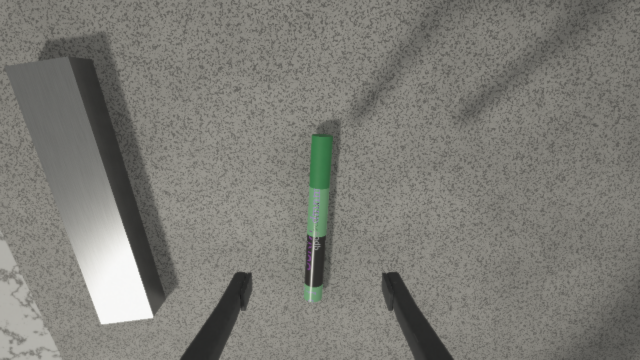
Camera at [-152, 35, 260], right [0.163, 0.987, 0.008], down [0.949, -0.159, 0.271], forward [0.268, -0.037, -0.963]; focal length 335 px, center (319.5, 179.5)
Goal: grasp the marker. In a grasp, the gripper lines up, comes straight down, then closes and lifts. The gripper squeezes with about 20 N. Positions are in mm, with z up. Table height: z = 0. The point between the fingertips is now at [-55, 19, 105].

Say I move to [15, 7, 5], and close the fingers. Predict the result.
It's held firmly, and lifts cleanly.

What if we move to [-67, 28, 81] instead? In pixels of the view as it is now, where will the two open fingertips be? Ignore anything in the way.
[269, 237] and [386, 237]

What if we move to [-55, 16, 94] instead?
[251, 270] and [373, 269]

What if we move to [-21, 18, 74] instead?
[270, 300] and [376, 299]

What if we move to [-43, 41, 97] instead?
[298, 285] and [420, 284]

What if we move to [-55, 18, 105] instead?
[251, 280] and [380, 280]

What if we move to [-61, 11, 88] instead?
[242, 257] and [361, 257]

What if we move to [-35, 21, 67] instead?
[272, 274] and [376, 274]
